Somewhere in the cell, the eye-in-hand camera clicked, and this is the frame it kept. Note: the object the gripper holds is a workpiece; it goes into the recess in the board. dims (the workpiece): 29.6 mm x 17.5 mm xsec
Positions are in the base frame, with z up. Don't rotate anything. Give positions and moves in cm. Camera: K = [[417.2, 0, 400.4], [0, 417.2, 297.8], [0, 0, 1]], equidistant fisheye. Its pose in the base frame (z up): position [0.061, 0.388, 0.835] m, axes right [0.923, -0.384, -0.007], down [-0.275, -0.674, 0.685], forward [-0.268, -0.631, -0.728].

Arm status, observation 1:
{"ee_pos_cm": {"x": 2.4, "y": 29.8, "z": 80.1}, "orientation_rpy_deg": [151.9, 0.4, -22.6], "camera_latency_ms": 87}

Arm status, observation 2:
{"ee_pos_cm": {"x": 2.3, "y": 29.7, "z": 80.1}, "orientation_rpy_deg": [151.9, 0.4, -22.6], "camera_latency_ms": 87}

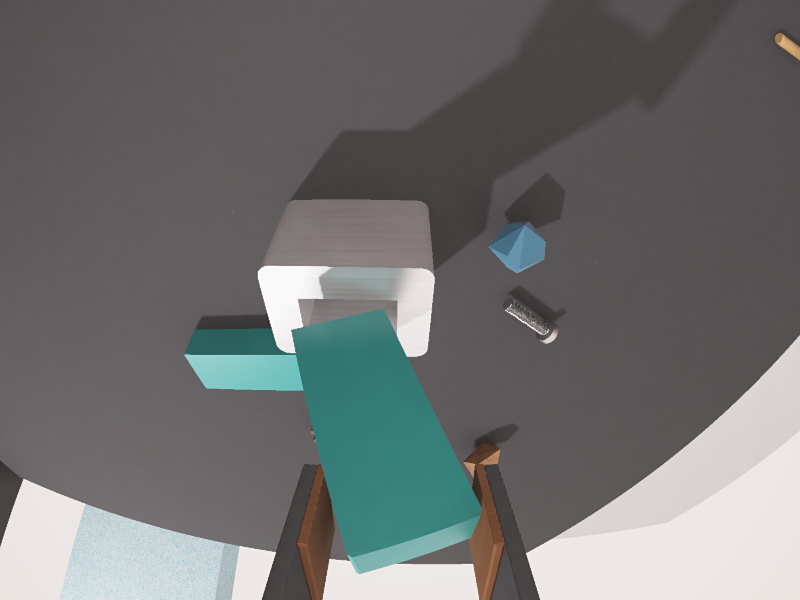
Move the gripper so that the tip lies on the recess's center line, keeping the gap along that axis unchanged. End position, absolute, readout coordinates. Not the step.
{"x": 2.4, "y": 29.5, "z": 80.1}

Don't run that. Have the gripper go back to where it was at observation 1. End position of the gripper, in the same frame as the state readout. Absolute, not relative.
{"x": 2.4, "y": 29.8, "z": 80.1}

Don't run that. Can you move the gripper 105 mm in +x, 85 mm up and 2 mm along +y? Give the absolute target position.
{"x": 12.8, "y": 29.9, "z": 88.6}

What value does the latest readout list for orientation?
[151.9, 0.4, -22.6]
